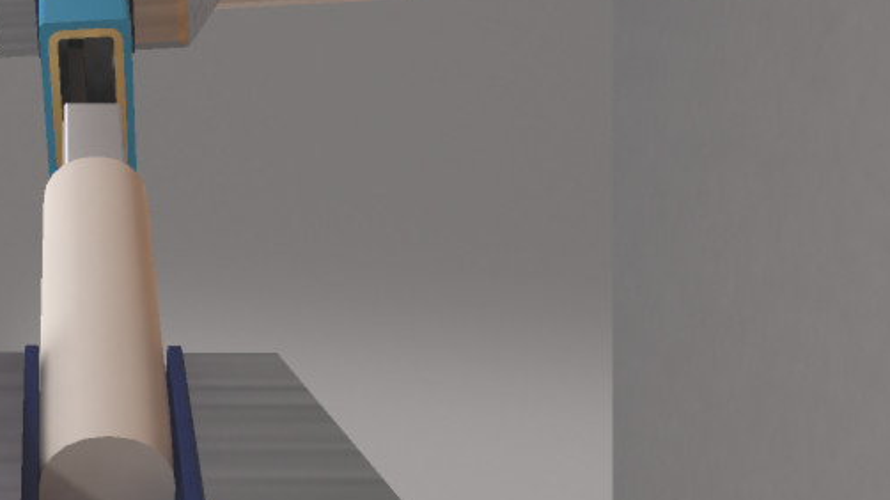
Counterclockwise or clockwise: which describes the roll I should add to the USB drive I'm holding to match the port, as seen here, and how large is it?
Counterclockwise, 4°.

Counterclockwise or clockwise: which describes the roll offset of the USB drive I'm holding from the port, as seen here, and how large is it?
Clockwise, 4°.

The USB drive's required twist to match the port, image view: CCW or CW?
CCW
